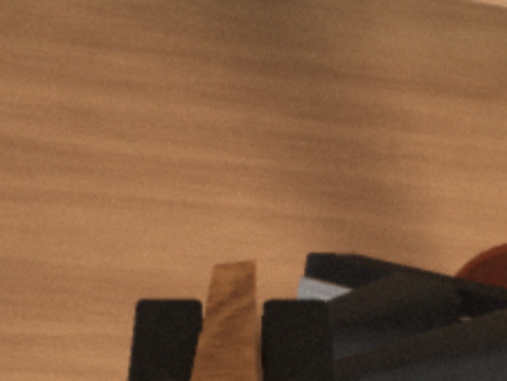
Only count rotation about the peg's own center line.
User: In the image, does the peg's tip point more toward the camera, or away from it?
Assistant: away
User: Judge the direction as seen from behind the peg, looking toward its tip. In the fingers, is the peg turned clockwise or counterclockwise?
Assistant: counterclockwise
